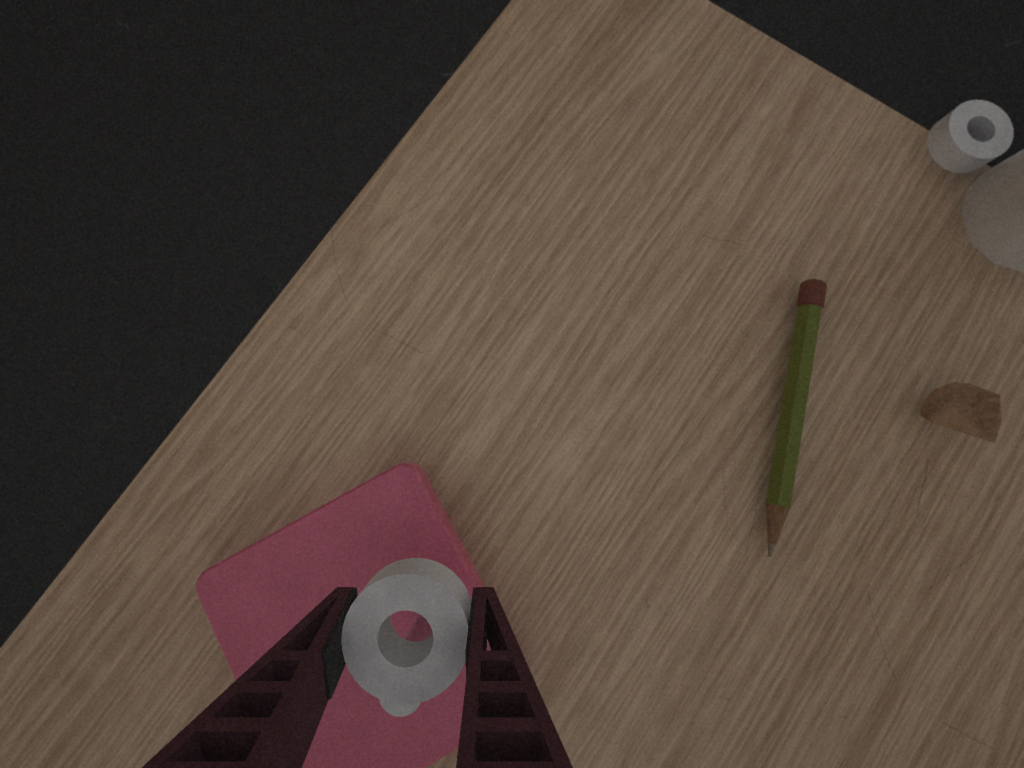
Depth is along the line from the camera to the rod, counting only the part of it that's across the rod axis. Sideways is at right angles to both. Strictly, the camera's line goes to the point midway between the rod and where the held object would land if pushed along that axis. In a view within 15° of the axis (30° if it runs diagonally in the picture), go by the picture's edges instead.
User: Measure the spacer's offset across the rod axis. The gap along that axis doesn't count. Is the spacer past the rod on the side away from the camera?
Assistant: No
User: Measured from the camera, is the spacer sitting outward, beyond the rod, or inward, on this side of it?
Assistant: Inward
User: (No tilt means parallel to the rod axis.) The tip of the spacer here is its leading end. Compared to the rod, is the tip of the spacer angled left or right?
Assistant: Left.
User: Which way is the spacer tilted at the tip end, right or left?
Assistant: Left
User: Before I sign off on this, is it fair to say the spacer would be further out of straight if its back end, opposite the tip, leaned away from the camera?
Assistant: Yes
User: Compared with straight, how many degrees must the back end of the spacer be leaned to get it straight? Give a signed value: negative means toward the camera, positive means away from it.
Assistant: -5°
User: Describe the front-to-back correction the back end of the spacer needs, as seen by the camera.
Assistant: Leaning toward the camera
